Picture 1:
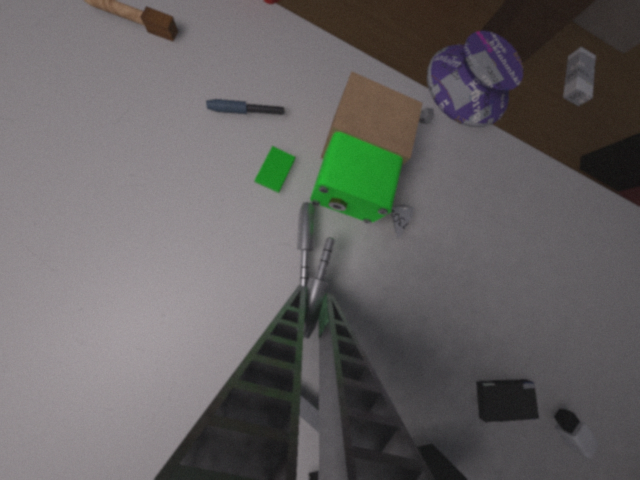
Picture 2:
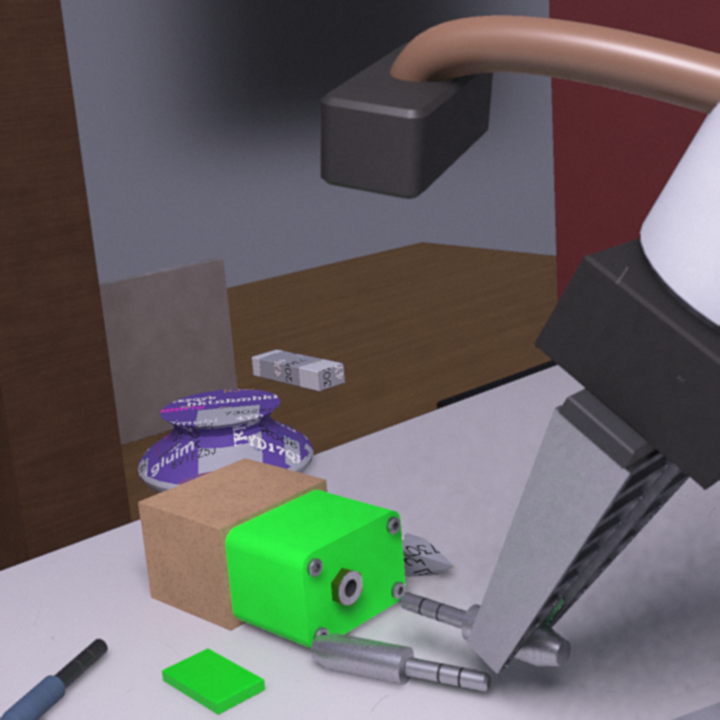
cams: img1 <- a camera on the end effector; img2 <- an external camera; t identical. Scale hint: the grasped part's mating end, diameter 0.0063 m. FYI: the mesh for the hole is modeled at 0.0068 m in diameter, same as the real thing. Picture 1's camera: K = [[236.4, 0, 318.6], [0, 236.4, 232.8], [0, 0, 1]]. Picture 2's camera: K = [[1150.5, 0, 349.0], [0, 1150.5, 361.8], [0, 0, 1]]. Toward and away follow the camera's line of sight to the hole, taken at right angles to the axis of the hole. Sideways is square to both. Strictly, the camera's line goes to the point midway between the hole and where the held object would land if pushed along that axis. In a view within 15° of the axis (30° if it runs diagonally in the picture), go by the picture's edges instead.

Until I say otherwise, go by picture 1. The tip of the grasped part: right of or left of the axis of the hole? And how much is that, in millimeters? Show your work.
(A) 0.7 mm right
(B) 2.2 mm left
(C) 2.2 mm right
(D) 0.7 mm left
Tip at (331, 238), hole at (337, 206)
Gap along the axis ≈ 23.8 mm
Pushed straight in, it lands at (340, 207)
Its miss has a component of 3.1 px right
Scale that way ≈ 1.39 px/mm
Offset = 3.1 / 1.39 = 2.2 mm
Answer: C
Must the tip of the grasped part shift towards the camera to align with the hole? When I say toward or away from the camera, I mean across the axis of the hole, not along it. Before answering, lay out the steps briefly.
Picture 1: tip at (331, 238), hole at (337, 206)
Picture 2: tip at (404, 600), hole at (350, 588)
Let g be the gap along the axis, d the offset away from picture 1's camera, and s the offset to the right in picture 1
s ≈ 2.2 mm
In picture 1 it looks 21.9 mm out along the axis: 0.93 g + 0.37 d = 21.9
In picture 2 it looks -2.1 mm across the axis (down is positive): 0.7 d - 0.71 s = -2.1
Solving: g = 23.9 mm, d = -0.8 mm
Answer: No
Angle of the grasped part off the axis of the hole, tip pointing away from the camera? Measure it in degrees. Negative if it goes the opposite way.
0
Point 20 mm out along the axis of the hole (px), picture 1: (329, 232)
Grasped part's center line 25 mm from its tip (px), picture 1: (321, 273)
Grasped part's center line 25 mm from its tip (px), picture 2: (460, 618)
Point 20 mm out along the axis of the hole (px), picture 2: (392, 602)
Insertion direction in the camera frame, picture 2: [-0.74, -0.12, 0.66]
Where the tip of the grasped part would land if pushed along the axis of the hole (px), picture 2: (354, 583)
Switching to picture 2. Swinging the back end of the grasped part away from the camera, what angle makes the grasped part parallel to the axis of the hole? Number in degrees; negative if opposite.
0
